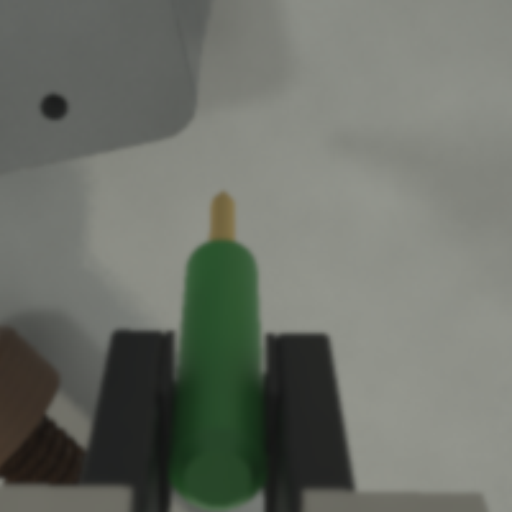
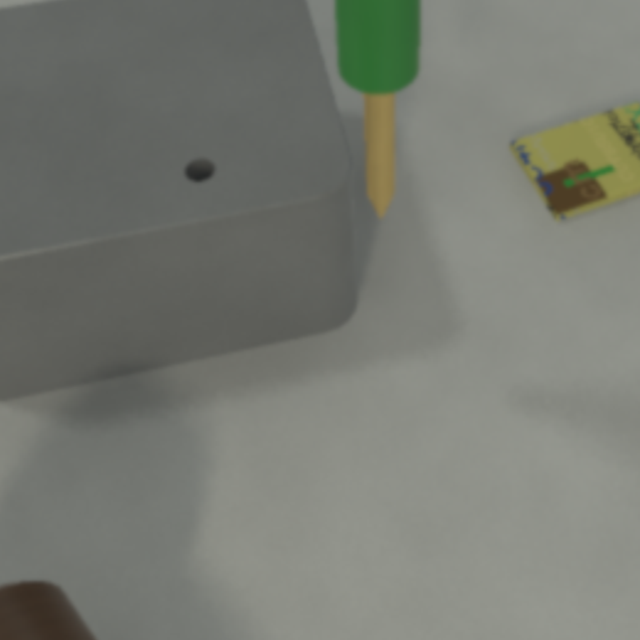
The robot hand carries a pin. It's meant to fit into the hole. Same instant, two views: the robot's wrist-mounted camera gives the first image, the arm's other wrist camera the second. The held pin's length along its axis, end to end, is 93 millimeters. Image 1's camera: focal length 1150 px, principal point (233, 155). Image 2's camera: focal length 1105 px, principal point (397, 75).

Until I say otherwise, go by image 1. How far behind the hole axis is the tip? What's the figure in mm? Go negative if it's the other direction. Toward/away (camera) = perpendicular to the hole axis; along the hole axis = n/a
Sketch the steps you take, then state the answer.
Image 1: tip at (223, 191), hole at (54, 107)
Image 2: tip at (381, 216), hole at (199, 170)
Let g be the gap along the axis, d the offset away from image 1's camera, and s the offset to the right in image 1
s ≈ 35.8 mm
In image 1 it looks 0.8 mm out along the axis: 0.33 g + 0.92 d - 0.22 s = 0.8
In image 2 it looks -13.9 mm out along the axis: 0.66 g - 0.67 d - 0.35 s = -13.9
Solving: g = 5.5 mm, d = 7.5 mm
Answer: +7.5
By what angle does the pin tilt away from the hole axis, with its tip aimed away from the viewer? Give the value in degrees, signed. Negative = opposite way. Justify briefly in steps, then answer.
Tip at (223, 191)
50 mm back along its center line: (221, 311)
If it were straight, that would be at (221, 311)
The difference has a component of 0.0 px toward the viewer
At about 5.81 px/mm, that's 0.0 / 5.81 = 0.0 mm
Its rear end leans asin(0.0 / 50) = 0° that way
Answer: 0
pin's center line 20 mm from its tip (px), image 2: (380, 137)
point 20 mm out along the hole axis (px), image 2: (185, 93)
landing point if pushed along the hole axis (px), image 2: (381, 236)
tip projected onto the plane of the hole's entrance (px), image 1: (223, 181)
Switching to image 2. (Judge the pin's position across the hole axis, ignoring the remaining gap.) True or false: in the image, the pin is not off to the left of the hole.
True
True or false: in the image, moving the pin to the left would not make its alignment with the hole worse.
True
